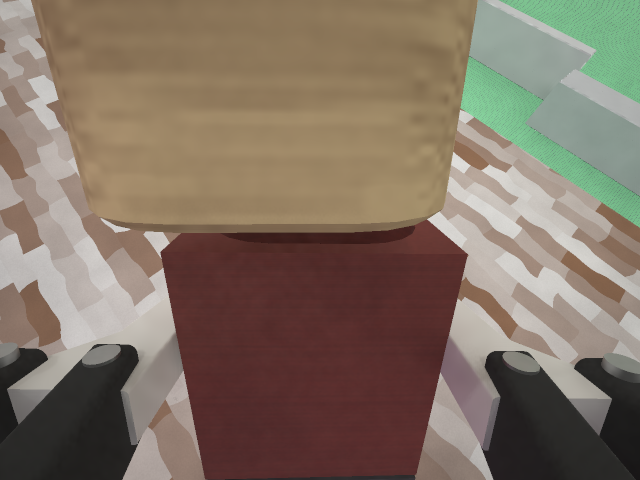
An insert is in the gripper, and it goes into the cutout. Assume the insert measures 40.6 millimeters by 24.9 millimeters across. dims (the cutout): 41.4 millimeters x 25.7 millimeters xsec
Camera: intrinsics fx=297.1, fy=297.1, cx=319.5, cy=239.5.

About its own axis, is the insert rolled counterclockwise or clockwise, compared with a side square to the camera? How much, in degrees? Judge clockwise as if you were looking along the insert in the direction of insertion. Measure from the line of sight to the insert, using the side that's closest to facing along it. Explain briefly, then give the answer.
Across its tip, its midline runs from (125,202) to (423,203)
Square to the camera, that would run from (116,207) to (417,199)
So it's rolled about 6° clockwise
Answer: clockwise, 6°

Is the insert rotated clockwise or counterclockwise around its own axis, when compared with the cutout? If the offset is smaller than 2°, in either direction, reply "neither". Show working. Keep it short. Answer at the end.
Across its tip, its midline runs from (125,202) to (423,203)
Matched to the cutout, that would run from (125,202) to (423,203)
So it's rolled about 0°
Answer: neither

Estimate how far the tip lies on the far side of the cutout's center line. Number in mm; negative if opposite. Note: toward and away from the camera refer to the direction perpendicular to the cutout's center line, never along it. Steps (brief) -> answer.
Tip at (277,203), cutout at (315,219)
Gap along the axis ≈ 9.8 mm
Pushed straight in, it lands at (279,271)
Its miss has a component of 49.6 px to the near side
Scale that way ≈ 2.17 px/mm
Offset = 49.6 / 2.17 = 22.9 mm
Answer: -22.9

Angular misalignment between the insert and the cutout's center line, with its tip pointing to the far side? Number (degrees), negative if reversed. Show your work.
If it were straight, the insert would be seen about 75° from end-on
It's seen about 76° from end-on
Its back end leans 76 - 75 = 1° to the far side, so its tip points to the near side
Answer: -1

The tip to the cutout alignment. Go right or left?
right

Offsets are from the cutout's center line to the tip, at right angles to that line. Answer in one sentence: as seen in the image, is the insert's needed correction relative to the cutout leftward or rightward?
Its needed correction is rightward.

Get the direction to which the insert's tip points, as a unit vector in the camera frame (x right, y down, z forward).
[-0.01, 0.93, 0.36]

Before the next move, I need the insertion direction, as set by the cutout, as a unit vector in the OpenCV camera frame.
[-0.02, 0.93, 0.38]

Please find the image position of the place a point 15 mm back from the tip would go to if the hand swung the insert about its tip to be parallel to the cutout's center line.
(273,67)
